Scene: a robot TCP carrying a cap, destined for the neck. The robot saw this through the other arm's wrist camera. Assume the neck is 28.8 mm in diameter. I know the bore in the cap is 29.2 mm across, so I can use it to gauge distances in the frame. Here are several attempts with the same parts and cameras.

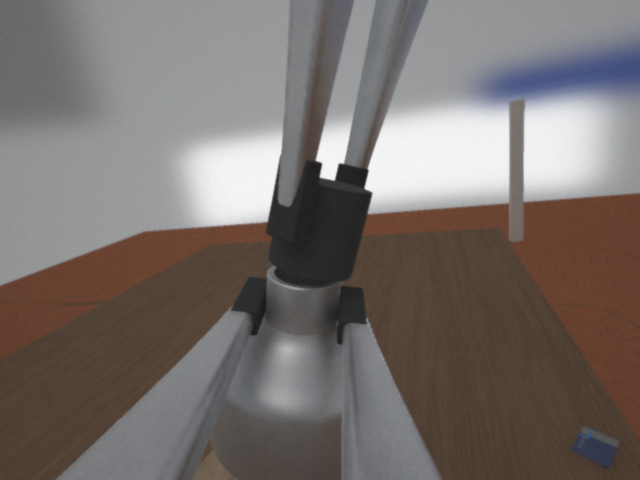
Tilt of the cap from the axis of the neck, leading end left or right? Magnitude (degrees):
8° left
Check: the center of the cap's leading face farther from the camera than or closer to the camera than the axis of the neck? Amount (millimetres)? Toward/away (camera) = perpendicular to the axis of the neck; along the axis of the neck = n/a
1 mm closer
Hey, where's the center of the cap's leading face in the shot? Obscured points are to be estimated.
[310, 264]
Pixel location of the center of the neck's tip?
[304, 273]

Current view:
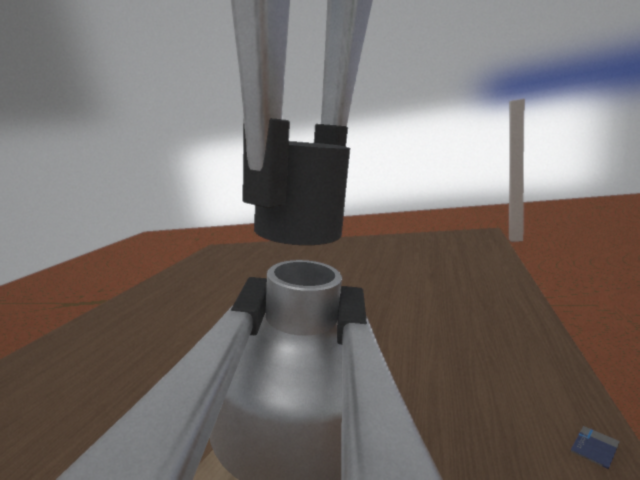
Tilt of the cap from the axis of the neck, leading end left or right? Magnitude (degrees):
0°
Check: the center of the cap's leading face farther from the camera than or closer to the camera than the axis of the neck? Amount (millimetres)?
0 mm
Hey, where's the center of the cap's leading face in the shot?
[298, 231]
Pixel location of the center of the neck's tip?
[304, 273]

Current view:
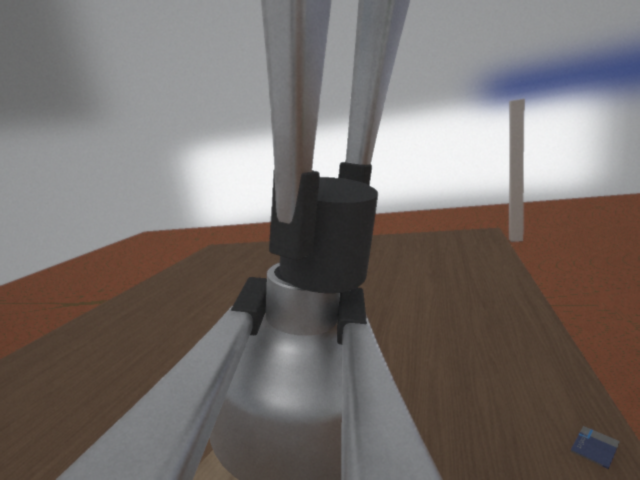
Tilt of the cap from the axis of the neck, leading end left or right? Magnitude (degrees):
0°
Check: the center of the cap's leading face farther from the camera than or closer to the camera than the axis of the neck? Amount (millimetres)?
4 mm closer
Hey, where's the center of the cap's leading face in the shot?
[323, 270]
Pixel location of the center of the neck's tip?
[304, 273]
